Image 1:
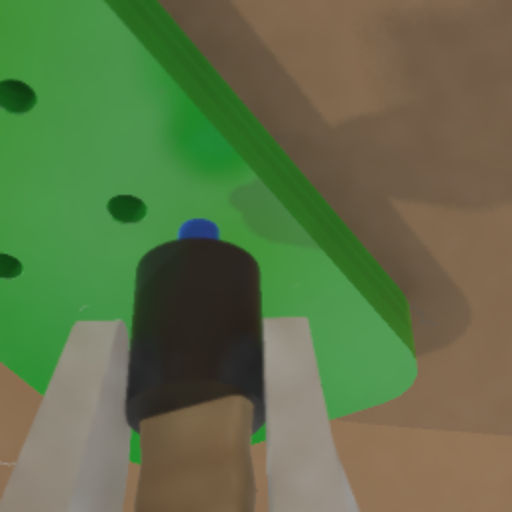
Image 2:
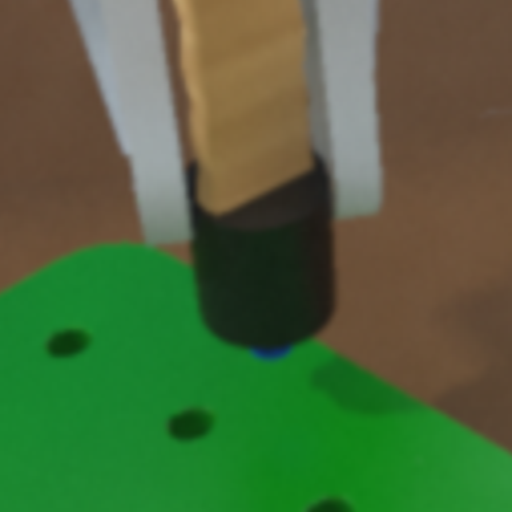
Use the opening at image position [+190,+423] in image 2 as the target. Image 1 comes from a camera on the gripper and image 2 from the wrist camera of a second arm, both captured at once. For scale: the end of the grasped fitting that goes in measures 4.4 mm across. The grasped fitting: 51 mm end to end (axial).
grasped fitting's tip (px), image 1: x=199, y=230
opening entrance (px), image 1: x=127, y=209
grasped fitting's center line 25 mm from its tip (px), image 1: x=194, y=474
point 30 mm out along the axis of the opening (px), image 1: x=71, y=466
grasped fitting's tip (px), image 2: x=271, y=343
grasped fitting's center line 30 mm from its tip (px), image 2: x=248, y=86
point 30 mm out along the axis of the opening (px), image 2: x=125, y=157
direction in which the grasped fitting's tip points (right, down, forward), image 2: [-0.06, 0.70, 0.71]
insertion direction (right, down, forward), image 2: [0.04, 0.77, 0.64]
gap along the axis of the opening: 5.2 mm
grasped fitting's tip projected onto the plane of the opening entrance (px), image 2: x=280, y=385
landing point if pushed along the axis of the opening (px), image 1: x=203, y=195
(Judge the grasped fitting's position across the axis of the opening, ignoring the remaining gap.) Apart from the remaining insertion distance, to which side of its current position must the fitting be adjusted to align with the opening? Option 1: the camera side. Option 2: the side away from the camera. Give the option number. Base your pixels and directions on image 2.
1
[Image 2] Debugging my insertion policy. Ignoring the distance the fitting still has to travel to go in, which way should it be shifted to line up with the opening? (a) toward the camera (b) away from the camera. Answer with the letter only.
a
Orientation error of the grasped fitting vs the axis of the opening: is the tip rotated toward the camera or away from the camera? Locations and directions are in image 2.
away
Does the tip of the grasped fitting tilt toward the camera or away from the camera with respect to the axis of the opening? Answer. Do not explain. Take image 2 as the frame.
away
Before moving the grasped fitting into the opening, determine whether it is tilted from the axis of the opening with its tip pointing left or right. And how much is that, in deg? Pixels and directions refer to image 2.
left, 4 degrees
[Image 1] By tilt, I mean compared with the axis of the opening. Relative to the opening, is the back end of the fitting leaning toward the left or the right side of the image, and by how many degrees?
Toward the right side, 5 degrees
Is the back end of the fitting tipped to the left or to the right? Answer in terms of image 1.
right
